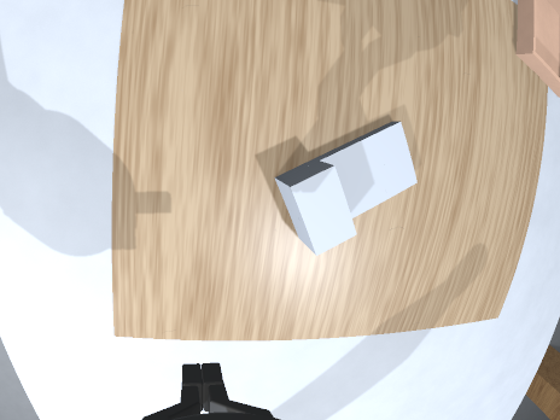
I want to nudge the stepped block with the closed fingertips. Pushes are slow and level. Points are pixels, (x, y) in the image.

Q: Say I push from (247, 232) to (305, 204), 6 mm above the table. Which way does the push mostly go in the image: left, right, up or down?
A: right

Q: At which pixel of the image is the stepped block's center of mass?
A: (339, 189)

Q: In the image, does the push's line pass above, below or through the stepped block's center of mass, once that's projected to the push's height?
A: Through it

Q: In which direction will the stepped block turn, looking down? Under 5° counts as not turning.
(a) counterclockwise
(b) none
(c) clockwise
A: b
